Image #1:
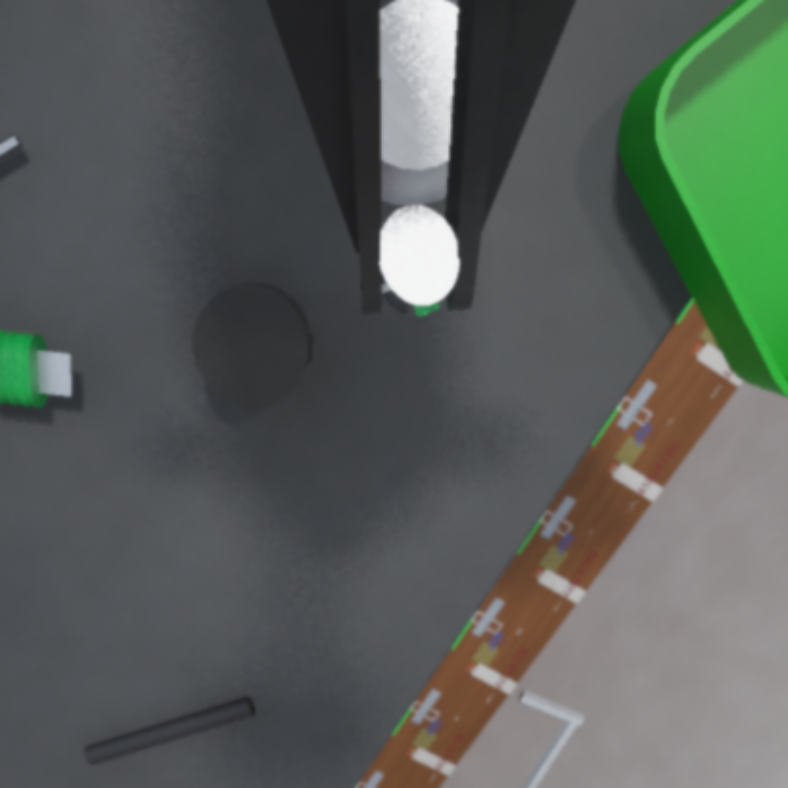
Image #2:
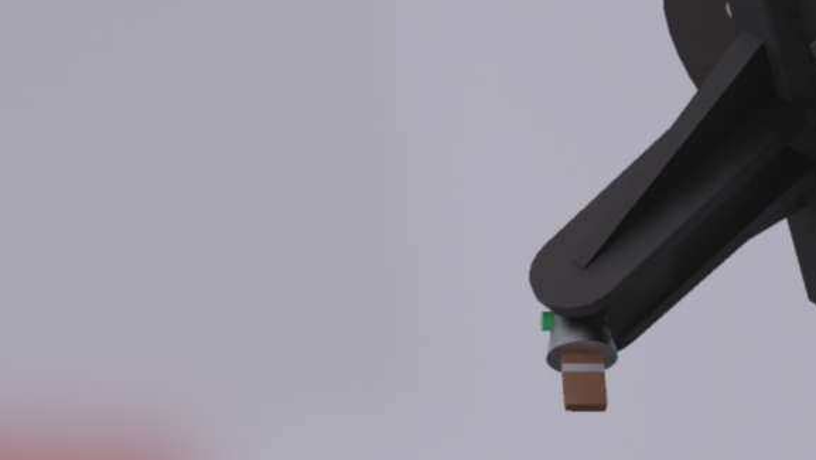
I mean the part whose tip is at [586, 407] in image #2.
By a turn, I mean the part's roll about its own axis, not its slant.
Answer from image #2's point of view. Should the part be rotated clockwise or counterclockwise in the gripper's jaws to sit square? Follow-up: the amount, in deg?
Counterclockwise, 22°
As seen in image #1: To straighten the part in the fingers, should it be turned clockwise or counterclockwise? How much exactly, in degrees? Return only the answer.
Clockwise, 22°
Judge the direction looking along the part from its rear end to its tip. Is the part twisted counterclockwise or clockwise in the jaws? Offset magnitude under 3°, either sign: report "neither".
Counterclockwise
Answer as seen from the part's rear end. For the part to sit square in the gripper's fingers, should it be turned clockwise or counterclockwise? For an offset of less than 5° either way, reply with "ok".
Clockwise
